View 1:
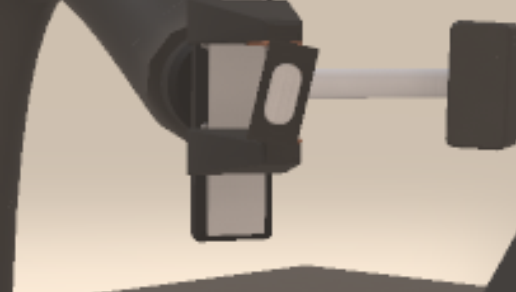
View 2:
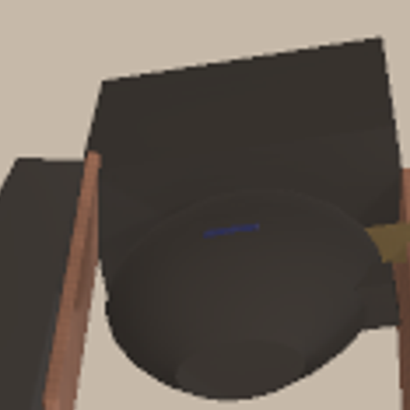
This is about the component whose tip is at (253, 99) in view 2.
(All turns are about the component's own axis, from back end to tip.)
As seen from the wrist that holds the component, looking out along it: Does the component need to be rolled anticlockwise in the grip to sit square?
no
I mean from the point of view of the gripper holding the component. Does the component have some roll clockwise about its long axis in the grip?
no
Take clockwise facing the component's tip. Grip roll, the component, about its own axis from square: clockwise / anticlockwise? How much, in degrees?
clockwise, 12 deg
